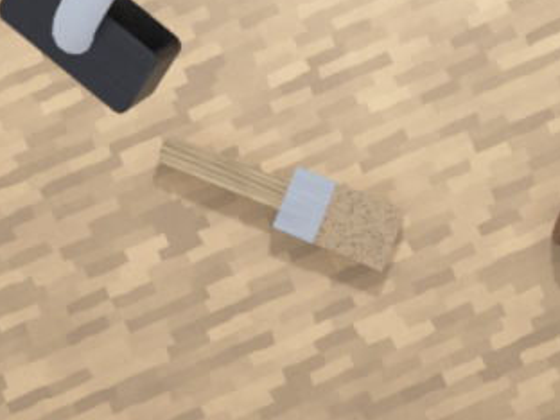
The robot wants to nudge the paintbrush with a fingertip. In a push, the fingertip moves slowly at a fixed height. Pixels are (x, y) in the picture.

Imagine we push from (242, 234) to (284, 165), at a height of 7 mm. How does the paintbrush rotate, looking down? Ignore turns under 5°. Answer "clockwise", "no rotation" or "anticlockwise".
clockwise
